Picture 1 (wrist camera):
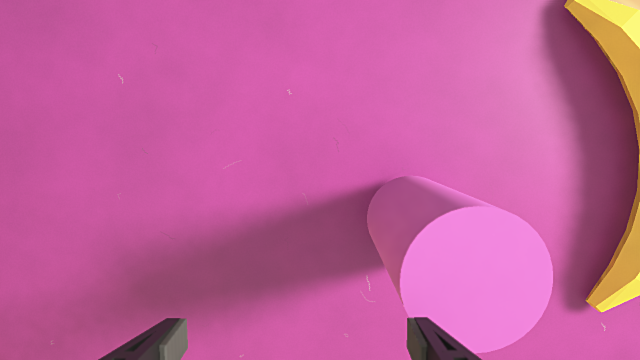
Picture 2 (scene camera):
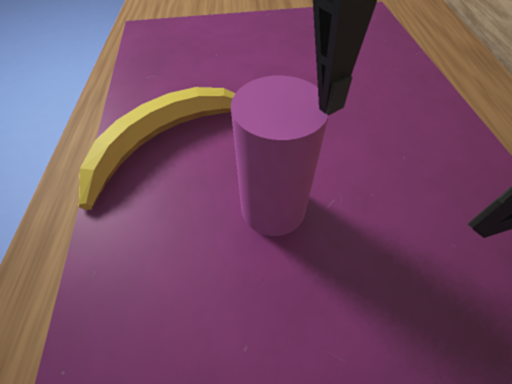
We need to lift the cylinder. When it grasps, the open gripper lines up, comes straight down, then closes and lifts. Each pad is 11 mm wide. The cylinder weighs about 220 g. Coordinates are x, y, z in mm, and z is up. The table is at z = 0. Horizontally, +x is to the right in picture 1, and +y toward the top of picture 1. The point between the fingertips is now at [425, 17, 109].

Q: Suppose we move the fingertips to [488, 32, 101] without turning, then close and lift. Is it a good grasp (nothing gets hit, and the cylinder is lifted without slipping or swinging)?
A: Yes

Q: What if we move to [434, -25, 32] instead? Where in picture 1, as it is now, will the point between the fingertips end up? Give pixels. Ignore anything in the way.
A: [323, 335]

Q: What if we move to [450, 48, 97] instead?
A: [366, 238]

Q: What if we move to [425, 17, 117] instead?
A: [295, 345]

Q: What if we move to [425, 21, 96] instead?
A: [299, 306]

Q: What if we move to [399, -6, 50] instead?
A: [254, 318]

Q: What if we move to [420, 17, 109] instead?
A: [282, 332]

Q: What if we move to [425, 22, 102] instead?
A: [298, 310]
